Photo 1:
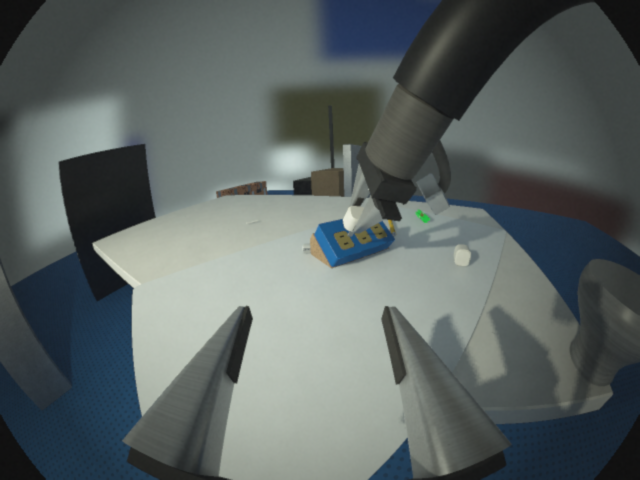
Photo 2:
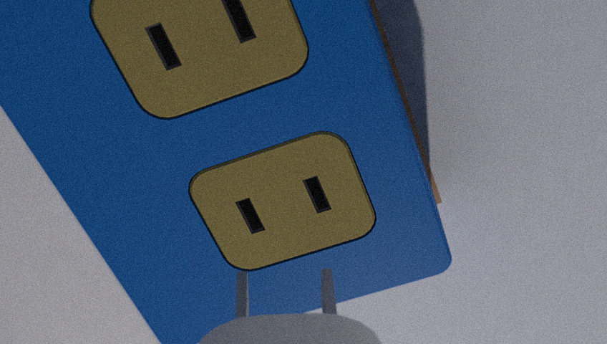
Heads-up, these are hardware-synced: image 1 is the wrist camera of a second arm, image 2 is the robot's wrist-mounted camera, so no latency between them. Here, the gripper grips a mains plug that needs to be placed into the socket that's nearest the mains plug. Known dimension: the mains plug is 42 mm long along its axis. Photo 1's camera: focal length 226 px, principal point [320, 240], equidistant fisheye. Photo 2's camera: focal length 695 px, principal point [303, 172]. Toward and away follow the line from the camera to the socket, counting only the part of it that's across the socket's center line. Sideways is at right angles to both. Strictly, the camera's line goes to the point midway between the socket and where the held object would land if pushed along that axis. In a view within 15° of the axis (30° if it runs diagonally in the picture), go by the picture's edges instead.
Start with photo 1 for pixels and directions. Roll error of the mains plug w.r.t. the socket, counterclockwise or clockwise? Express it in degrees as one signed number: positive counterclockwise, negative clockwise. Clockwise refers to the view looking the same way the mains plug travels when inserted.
-21
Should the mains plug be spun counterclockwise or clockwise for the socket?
Counterclockwise
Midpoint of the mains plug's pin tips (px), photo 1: [348, 232]
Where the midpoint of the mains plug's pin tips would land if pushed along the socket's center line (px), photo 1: [343, 240]
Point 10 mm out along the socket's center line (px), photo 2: [281, 239]
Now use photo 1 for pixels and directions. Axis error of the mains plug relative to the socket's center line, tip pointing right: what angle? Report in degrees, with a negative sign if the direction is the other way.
1
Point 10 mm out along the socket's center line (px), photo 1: [346, 235]
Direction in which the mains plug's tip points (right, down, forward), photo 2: [-0.05, -0.57, 0.82]
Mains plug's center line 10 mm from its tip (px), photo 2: [286, 333]
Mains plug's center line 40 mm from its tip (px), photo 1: [359, 213]
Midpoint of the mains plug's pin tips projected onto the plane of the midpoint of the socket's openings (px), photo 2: [287, 210]
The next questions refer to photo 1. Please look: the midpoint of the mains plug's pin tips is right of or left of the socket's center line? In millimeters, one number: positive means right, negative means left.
-0.5
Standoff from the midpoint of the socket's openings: 19.7 mm
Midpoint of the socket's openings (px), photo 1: [344, 239]
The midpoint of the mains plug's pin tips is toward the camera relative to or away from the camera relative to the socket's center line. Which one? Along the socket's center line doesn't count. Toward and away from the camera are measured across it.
Toward
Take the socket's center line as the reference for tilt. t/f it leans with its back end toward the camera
true
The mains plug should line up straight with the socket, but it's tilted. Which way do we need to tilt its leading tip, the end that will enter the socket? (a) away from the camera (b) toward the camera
b
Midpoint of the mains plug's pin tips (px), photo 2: [284, 283]
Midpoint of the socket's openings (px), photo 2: [283, 205]
